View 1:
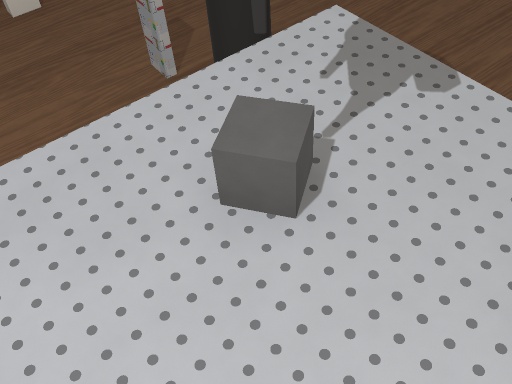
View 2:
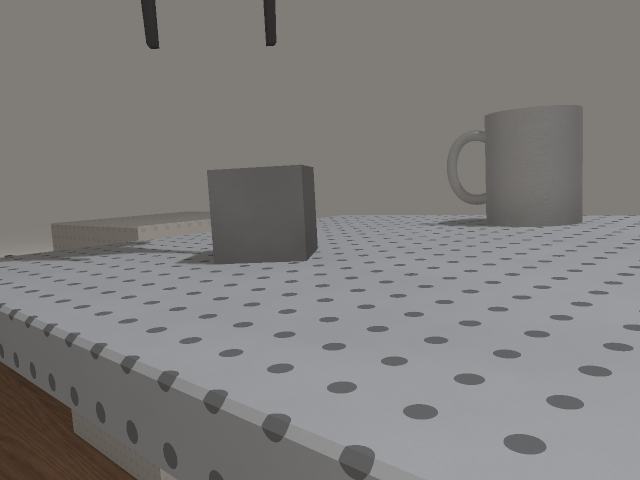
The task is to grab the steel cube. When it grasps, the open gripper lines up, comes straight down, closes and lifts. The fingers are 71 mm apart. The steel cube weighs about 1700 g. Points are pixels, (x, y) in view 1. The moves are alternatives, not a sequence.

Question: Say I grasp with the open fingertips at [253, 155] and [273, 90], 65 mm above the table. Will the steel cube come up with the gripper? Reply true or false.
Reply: false

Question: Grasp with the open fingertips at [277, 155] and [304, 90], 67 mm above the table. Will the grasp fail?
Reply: Yes
